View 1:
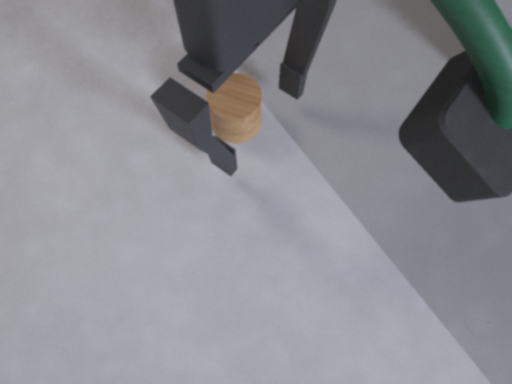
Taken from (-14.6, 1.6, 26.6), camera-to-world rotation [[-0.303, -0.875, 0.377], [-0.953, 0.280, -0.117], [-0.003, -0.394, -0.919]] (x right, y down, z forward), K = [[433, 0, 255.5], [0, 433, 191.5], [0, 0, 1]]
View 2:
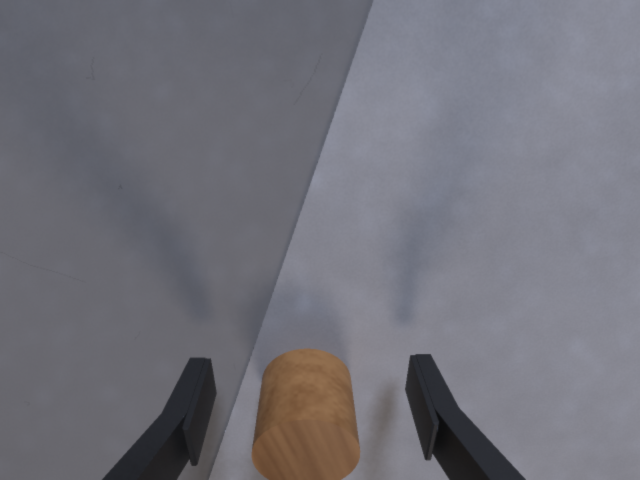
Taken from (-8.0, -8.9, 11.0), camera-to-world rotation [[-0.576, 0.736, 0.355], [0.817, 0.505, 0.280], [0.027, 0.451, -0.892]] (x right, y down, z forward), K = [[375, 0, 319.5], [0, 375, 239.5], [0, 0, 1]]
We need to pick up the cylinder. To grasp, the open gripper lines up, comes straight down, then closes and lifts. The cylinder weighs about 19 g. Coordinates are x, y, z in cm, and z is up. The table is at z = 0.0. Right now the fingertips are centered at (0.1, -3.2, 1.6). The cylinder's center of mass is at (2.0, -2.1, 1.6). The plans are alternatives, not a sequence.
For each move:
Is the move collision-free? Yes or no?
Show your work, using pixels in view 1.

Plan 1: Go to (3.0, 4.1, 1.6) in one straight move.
Path of the gripper's tip: (258, 127) to (143, 120)
Height above the table: 1.6 cm to 1.6 cm
After 2.4 cm, a finger hits the cylinder at (252, 91).
Answer: No

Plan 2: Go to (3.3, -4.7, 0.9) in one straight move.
Path of the gripper's tip: (258, 127) to (265, 90)
Height above the table: 1.6 cm to 0.9 cm
After 2.2 cm, a finger hits the cylinder at (221, 115).
Answer: No

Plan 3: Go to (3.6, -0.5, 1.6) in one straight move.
Path of the gripper's tip: (258, 127) to (206, 96)
Height above the table: 1.6 cm to 1.6 cm
Nothing is in the way.
Answer: Yes

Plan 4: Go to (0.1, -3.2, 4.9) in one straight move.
Path of the gripper's tip: (258, 127) to (258, 98)
Height above the table: 1.6 cm to 4.9 cm
Nothing is in the way.
Answer: Yes

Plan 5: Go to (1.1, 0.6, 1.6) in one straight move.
Path of the gripper's tip: (258, 127) to (200, 129)
Height above the table: 1.6 cm to 1.6 cm
After 2.0 cm, a finger hits the cylinder at (252, 91).
Answer: No
